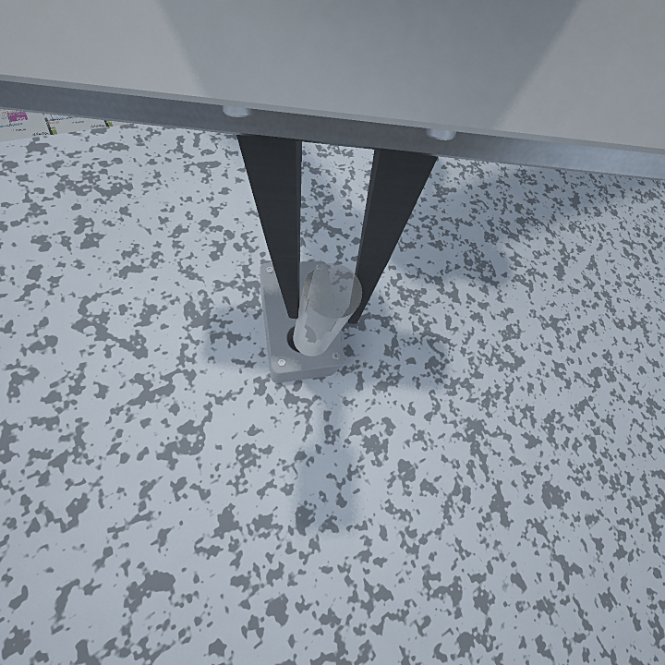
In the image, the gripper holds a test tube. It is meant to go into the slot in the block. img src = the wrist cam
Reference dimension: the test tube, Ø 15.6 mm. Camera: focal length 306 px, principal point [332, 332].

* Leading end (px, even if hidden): [311, 338]
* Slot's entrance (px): [302, 337]
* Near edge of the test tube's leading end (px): [305, 353]
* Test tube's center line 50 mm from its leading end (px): [331, 294]
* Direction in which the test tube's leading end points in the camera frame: [-0.17, 0.26, 0.95]
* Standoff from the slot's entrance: 40.4 mm
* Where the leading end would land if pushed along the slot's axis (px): [301, 362]
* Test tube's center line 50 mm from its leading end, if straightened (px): [337, 281]
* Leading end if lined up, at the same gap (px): [312, 308]
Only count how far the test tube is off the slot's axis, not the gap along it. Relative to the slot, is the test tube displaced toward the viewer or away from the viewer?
Toward the viewer
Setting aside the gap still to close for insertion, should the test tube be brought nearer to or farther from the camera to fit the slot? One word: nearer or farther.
farther
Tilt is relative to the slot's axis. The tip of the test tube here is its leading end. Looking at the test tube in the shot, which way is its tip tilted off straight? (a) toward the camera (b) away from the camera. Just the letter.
b
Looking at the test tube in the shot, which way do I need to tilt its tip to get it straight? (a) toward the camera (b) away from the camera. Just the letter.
a
